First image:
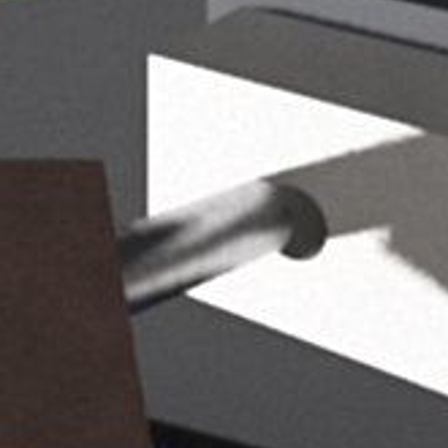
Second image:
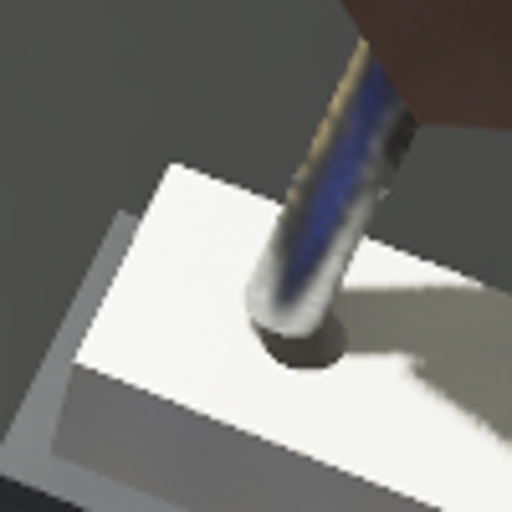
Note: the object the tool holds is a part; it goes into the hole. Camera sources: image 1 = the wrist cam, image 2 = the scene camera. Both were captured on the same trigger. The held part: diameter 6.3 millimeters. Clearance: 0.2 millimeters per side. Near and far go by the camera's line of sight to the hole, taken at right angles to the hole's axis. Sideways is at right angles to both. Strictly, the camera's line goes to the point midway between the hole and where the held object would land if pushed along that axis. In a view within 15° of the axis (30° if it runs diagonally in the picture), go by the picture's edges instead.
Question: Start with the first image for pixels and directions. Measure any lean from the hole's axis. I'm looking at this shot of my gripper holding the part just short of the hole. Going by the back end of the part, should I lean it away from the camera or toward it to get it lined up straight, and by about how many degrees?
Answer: Away from the camera, 12°
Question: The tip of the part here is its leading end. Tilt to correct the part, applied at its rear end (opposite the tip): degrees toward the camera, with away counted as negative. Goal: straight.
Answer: -12°
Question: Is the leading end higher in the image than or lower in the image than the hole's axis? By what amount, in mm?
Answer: 1.9 mm higher
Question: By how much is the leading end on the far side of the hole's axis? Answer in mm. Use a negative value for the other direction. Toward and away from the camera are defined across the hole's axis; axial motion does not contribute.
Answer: 1.1
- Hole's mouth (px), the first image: (292, 223)
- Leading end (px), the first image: (256, 218)
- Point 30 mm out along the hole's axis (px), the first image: (40, 390)
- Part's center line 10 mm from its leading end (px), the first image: (189, 245)
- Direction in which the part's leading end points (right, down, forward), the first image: [0.67, -0.28, 0.69]
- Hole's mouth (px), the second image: (302, 335)
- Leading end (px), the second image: (282, 305)
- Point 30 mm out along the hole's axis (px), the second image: (383, 91)
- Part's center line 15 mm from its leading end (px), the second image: (350, 164)
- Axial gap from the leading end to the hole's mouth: 1.8 mm
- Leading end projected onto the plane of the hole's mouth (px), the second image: (278, 319)
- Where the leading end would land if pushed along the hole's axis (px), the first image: (269, 210)
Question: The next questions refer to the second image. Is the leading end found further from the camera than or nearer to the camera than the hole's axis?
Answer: Further
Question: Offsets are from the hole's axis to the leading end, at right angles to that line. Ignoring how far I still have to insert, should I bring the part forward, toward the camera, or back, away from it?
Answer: I should bring it forward.
